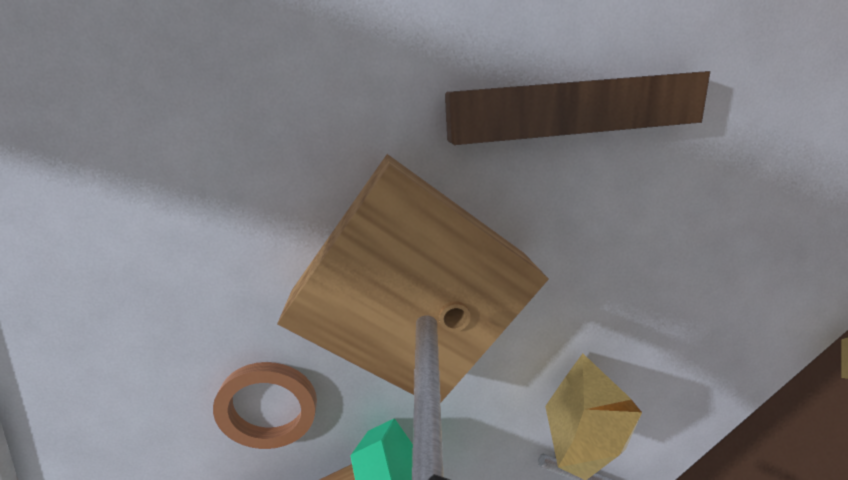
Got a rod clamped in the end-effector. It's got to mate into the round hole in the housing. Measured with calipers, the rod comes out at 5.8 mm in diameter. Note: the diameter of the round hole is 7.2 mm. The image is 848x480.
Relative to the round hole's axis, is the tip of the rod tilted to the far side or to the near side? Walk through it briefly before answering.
Tip at (426, 321)
30 mm back along its center line: (427, 422)
If it were straight, that would be at (444, 401)
The difference has a component of 17.5 px to the far side
At about 3.82 px/mm, that's 17.5 / 3.82 = 4.6 mm
Its tail end leans asin(4.6 / 30) = 9° that way, so its tip points to the near side
=> Near side
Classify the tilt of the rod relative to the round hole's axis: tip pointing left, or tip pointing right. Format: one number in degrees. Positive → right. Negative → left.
9
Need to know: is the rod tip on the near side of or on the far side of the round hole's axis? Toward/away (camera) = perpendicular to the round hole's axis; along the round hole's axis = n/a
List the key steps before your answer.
Tip at (426, 321), round hole at (455, 318)
Gap along the axis ≈ 10.9 mm
Pushed straight in, it lands at (422, 302)
Its miss has a component of 25.1 px to the near side
Scale that way ≈ 2.87 px/mm
Offset = 25.1 / 2.87 = 8.7 mm
=> Near side
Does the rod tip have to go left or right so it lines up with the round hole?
Right
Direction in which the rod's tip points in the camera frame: [0.00, -0.51, 0.86]
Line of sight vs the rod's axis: 43°
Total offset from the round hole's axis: 12.0 mm
